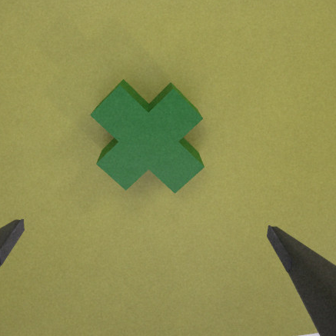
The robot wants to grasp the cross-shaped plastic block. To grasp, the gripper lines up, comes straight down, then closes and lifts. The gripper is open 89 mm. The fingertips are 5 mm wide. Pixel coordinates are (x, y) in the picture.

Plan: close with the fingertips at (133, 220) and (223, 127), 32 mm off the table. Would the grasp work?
No
